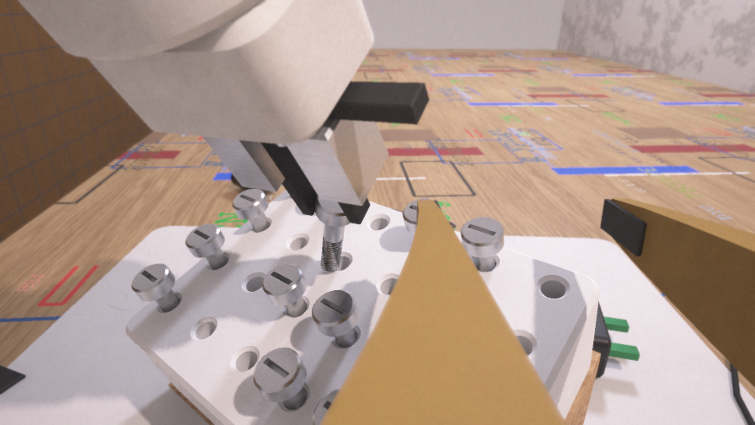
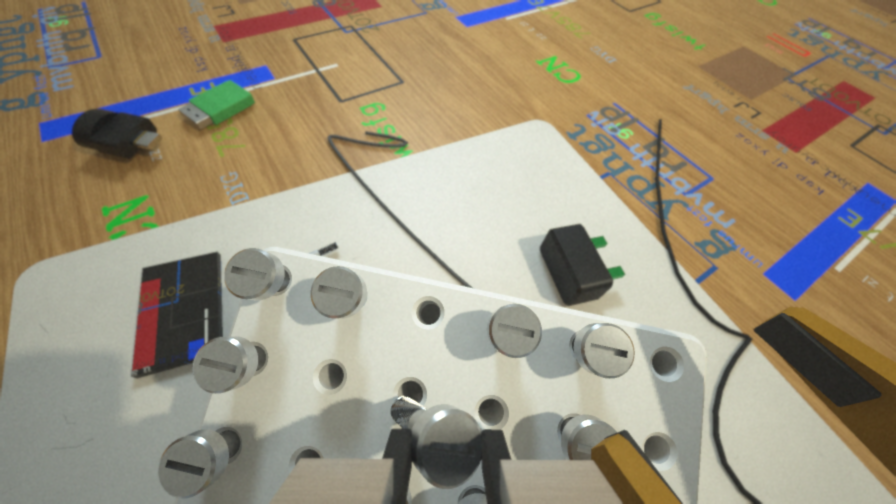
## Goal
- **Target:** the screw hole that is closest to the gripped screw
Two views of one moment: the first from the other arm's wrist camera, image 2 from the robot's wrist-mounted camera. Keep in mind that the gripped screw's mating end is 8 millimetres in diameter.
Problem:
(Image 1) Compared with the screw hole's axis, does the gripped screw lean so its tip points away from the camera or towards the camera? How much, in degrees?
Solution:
away, 15.1°

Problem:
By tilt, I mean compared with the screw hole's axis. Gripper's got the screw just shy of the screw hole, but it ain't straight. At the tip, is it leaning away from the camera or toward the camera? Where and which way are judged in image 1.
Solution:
Away

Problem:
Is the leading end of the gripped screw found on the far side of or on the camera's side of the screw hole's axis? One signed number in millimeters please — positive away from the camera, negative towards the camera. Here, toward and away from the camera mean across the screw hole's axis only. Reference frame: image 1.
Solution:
-1.3

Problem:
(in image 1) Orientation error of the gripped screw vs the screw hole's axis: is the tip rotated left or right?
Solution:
left

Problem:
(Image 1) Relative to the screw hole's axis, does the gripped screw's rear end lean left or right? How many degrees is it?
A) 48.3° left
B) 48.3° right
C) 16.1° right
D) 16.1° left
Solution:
C

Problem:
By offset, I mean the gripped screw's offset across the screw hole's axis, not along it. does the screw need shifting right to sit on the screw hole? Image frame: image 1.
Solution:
yes

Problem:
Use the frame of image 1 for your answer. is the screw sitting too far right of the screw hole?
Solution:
no

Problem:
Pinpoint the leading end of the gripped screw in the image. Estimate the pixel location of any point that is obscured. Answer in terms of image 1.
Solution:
(330, 264)

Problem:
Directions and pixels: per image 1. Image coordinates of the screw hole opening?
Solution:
(340, 261)

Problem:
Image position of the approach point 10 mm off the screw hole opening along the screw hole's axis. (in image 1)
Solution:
(333, 244)

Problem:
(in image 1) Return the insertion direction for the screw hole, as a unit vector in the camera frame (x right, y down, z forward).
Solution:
[0.21, 0.75, 0.63]

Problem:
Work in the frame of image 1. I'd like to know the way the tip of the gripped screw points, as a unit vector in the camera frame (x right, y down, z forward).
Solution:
[-0.14, 0.66, 0.74]

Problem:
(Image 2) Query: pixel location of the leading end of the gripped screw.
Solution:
(402, 409)

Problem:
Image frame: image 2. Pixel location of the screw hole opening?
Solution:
(410, 394)

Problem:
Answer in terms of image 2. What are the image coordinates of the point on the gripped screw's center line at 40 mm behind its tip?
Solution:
(452, 448)

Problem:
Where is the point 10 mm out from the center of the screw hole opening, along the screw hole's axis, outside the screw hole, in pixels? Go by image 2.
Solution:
(406, 401)

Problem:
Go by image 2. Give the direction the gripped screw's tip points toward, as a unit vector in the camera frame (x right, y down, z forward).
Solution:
[-0.37, 0.20, 0.90]

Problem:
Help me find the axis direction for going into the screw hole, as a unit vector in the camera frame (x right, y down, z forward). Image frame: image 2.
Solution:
[0.00, 0.20, 0.98]

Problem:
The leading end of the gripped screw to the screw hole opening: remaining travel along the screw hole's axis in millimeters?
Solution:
1.5 mm

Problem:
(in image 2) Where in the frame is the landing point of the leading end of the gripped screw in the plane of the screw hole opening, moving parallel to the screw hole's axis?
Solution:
(403, 408)

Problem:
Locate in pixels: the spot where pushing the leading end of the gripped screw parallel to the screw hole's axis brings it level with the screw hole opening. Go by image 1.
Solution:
(331, 267)
